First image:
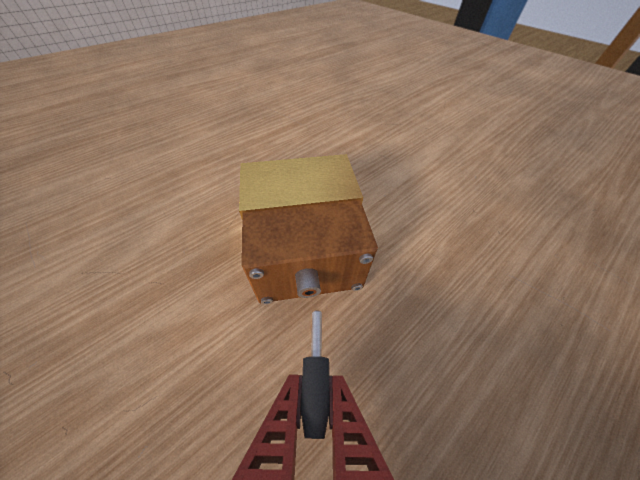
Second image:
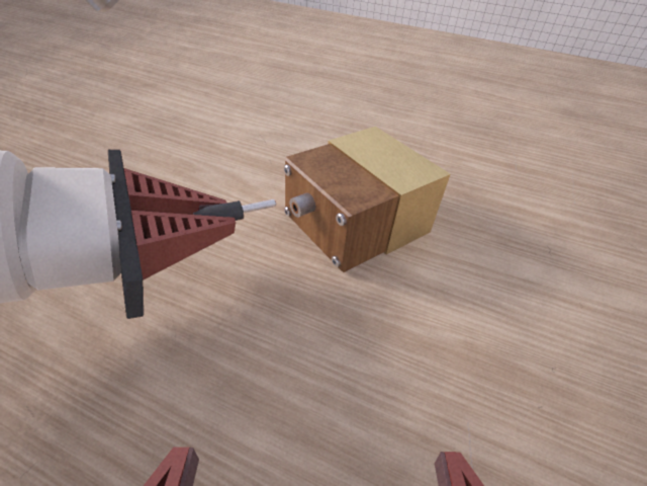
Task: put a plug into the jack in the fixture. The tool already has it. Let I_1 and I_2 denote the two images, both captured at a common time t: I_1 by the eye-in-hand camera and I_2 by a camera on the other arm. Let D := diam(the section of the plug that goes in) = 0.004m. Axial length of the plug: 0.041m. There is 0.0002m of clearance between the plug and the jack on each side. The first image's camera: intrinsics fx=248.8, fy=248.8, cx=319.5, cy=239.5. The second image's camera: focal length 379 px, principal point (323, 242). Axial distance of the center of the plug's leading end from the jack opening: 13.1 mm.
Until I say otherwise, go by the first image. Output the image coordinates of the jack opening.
(309, 292)
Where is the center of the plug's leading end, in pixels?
(317, 311)
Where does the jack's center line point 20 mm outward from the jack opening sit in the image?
(316, 336)
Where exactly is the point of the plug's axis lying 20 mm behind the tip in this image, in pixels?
(316, 365)
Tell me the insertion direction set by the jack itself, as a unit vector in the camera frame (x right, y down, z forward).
[-0.17, -0.80, 0.58]
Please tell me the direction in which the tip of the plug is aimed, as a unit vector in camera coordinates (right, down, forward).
[0.01, -0.79, 0.61]
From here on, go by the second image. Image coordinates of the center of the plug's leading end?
(275, 202)
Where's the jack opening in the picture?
(295, 207)
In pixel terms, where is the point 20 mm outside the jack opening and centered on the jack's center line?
(263, 220)
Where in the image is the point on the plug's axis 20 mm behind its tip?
(237, 210)
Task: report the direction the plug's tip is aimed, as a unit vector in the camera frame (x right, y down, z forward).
[0.90, -0.23, 0.36]
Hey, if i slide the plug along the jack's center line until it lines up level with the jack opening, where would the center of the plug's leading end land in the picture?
(296, 195)
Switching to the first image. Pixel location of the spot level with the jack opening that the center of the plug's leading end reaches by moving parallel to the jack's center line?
(312, 283)
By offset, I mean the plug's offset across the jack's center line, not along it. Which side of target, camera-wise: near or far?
Near.
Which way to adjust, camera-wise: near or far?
Far.
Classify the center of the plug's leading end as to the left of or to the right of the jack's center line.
right
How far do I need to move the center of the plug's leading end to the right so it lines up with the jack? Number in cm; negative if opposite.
-0.21
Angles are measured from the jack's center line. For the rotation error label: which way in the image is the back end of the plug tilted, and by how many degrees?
Left, 10.3°
